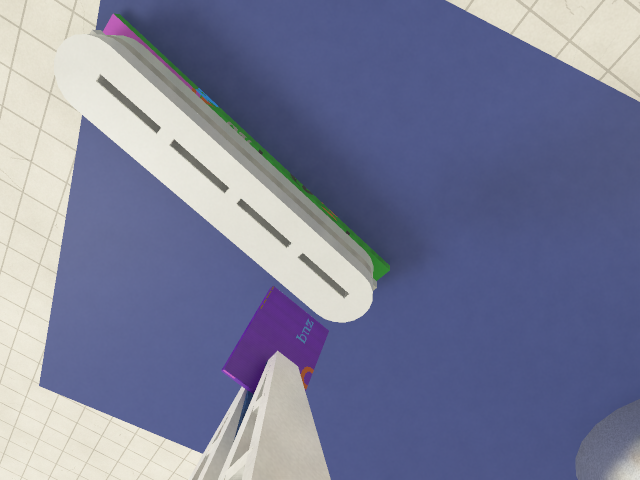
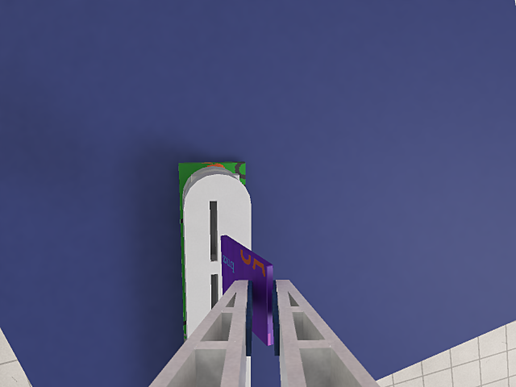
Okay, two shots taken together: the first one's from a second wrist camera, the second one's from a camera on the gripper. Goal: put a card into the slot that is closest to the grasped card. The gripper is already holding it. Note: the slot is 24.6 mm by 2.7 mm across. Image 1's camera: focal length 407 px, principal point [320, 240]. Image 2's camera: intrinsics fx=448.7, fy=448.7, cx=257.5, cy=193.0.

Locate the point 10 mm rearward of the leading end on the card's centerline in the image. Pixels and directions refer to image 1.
[288, 333]

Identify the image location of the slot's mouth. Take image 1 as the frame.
[323, 276]

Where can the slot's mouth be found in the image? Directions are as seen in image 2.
[213, 231]

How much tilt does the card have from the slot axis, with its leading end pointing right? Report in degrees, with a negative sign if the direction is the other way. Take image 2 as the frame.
-16

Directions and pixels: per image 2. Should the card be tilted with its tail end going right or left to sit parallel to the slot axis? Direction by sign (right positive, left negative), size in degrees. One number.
-16

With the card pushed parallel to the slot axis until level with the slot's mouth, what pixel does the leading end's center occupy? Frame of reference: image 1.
[312, 268]

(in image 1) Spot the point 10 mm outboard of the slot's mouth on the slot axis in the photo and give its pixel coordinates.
[320, 290]

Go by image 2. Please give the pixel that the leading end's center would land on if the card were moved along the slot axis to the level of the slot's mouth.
[216, 244]

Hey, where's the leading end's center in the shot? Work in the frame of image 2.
[224, 269]

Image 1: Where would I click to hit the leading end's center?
[300, 309]

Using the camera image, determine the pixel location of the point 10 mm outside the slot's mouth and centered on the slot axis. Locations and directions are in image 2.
[216, 239]

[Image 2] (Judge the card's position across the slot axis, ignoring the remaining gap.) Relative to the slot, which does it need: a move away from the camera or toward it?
toward

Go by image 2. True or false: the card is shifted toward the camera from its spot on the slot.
False

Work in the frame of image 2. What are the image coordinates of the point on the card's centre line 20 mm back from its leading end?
[250, 290]

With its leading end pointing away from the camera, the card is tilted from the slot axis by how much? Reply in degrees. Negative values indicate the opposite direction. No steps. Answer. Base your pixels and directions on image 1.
-15

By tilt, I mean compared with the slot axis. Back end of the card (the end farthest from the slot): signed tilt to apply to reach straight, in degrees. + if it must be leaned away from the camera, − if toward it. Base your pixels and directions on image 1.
-15°
